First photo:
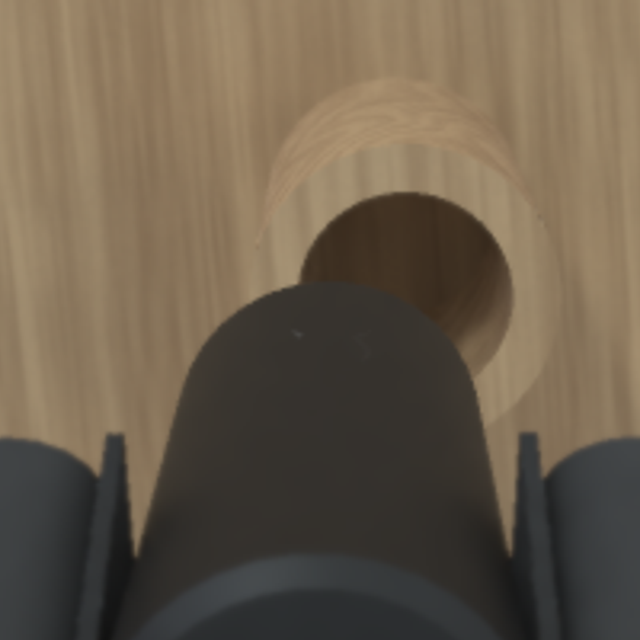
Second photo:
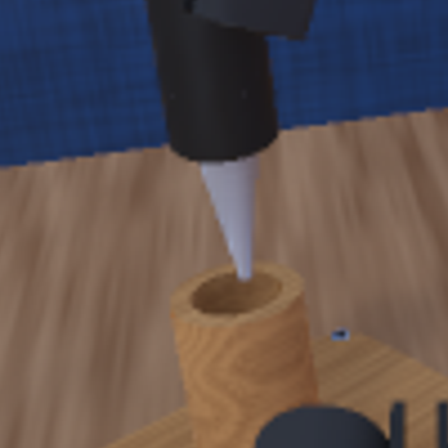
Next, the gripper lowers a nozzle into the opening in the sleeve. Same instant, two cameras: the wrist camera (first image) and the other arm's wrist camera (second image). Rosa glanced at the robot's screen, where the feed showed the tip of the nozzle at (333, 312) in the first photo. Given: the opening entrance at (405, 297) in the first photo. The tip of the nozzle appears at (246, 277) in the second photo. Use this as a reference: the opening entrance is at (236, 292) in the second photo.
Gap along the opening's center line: 5.5 mm
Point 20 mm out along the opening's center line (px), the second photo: (220, 194)

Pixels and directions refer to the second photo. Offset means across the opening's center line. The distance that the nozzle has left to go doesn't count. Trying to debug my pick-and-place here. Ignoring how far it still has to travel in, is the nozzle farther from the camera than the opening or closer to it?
Closer

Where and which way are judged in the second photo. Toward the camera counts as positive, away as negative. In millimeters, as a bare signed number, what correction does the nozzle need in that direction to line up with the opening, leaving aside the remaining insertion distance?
-5.2

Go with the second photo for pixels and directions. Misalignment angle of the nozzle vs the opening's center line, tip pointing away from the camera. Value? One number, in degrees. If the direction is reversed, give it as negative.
-0.1
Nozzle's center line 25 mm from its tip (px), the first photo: (329, 419)
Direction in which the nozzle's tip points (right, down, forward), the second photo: [0.08, 0.92, 0.38]
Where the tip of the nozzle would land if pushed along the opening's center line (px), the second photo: (250, 303)

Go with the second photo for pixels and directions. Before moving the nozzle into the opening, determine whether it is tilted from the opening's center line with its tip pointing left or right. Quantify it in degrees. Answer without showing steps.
0.4 deg left
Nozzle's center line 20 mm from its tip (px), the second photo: (230, 175)

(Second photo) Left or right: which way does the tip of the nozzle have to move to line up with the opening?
Left

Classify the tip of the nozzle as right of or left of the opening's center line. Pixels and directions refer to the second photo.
Right
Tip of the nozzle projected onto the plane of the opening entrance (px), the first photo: (333, 294)
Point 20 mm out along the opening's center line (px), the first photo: (413, 372)
